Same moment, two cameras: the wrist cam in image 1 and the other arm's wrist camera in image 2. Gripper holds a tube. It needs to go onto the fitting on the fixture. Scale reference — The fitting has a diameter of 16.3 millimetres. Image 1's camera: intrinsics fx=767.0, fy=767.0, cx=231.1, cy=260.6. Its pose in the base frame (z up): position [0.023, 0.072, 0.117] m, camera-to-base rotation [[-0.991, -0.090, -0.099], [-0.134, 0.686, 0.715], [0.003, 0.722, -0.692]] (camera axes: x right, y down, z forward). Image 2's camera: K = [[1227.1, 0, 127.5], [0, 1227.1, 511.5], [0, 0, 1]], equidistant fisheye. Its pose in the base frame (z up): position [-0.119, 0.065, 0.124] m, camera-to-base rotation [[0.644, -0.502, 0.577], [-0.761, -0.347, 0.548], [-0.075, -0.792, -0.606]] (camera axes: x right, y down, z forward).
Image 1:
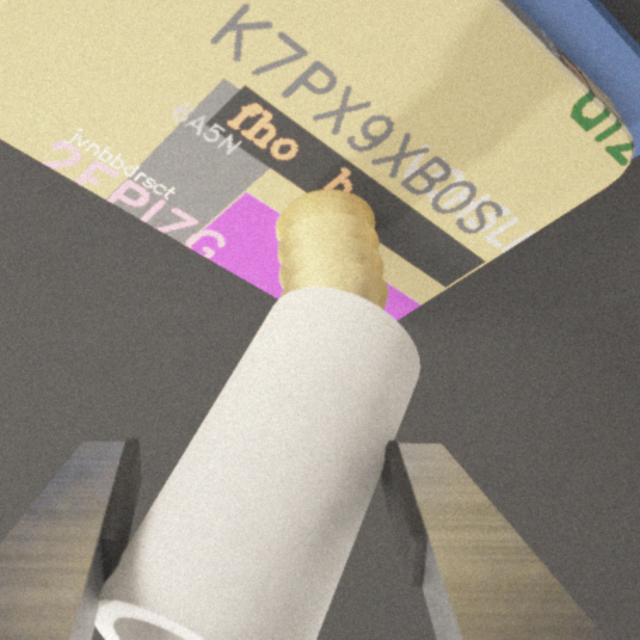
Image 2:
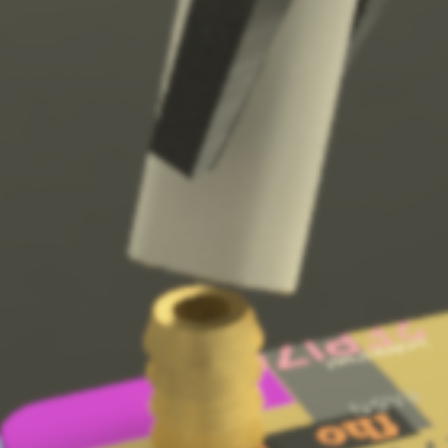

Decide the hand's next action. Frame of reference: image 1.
Tilt the tube's rear end 26° right and 7° away from the camera, pivoting on its leading end. Move the tube 0.2 cm away from the camera. Then push it straight on.
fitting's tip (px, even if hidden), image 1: (337, 323)
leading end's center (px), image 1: (342, 346)
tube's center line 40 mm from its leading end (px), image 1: (212, 607)
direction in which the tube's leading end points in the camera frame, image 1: [0.44, -0.63, 0.64]
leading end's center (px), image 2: (211, 273)
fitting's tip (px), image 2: (201, 308)
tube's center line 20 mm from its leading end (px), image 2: (242, 126)
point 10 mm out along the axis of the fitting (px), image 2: (198, 241)
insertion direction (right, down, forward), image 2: [0.07, 0.79, 0.61]
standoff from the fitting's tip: 0.6 cm
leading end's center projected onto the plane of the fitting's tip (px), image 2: (212, 310)
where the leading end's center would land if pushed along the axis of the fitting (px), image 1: (338, 315)
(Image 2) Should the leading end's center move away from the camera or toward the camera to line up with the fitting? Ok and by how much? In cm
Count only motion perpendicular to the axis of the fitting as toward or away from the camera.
away, 0.1 cm
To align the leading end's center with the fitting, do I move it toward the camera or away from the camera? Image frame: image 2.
away
